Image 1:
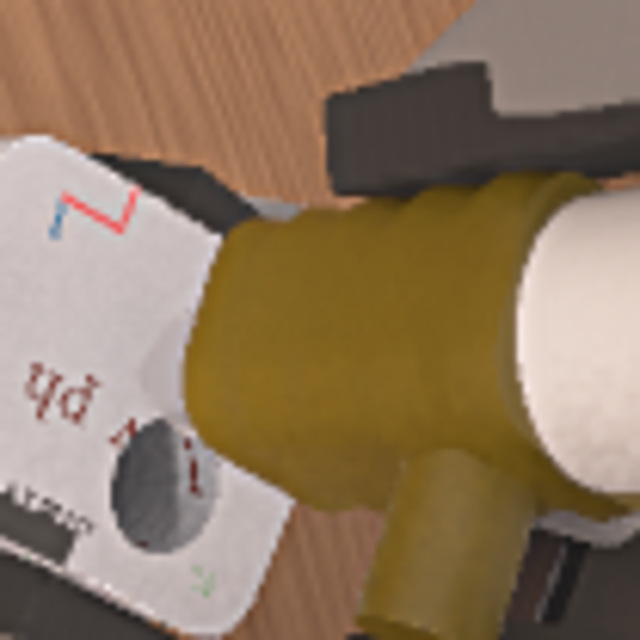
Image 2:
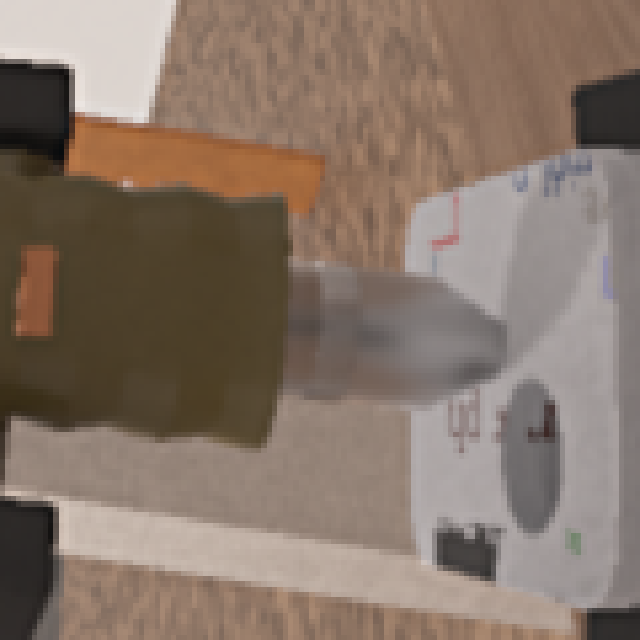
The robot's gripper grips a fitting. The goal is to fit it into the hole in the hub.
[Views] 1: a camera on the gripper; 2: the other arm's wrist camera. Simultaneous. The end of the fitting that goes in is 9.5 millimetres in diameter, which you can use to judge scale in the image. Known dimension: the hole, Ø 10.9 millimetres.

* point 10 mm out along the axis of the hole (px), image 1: [237, 504]
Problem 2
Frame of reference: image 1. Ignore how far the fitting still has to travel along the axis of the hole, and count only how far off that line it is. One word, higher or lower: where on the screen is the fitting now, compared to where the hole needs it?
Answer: higher
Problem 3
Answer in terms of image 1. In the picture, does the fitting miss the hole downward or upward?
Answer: It misses upward in the picture.
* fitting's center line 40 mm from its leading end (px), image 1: [506, 350]
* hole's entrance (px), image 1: [165, 486]
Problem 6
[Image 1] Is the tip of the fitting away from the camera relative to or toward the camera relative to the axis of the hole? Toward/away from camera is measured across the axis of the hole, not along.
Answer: toward
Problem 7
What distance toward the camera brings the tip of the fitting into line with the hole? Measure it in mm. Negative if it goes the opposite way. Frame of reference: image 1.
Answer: -3.0
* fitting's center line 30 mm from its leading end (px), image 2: [96, 308]
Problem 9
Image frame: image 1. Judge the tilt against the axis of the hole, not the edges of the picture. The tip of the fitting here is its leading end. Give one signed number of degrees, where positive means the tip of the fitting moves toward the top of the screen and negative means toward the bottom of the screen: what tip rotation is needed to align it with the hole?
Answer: 7.1
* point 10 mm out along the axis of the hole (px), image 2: [400, 460]
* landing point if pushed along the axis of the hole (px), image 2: [502, 351]
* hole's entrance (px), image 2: [531, 456]
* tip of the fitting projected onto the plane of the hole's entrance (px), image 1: [156, 376]
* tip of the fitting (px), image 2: [497, 351]
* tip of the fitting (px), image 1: [159, 376]
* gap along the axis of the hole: 0.4 mm
